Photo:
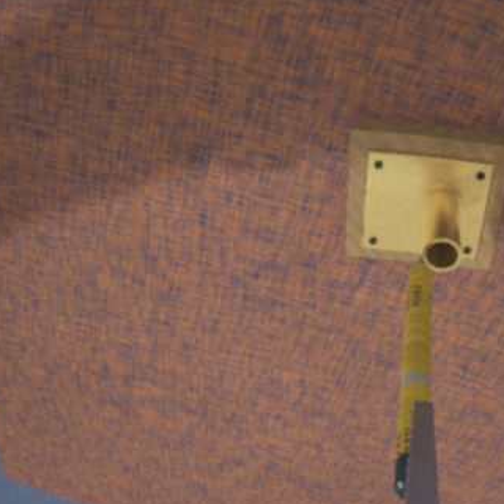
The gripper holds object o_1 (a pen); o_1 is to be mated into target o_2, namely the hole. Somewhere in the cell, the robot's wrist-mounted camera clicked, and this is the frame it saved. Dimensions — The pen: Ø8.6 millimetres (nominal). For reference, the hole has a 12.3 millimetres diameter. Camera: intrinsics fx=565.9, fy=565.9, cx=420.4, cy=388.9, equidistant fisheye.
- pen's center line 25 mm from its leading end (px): (419, 295)
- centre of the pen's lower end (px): (421, 257)

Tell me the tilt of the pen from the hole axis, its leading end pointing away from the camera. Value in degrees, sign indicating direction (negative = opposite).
0
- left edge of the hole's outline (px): (426, 255)
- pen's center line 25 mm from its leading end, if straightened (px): (419, 295)
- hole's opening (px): (442, 255)

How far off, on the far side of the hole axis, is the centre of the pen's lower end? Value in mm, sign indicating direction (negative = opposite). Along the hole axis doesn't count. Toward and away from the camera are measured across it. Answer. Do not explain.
1
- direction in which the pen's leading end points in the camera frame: [0.02, -0.71, 0.70]
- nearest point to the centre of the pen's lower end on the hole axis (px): (442, 255)
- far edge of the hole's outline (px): (441, 268)
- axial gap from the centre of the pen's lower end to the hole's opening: 0 mm
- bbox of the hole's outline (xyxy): [426, 241, 458, 268]
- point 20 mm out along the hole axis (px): (442, 285)
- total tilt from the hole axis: 0°
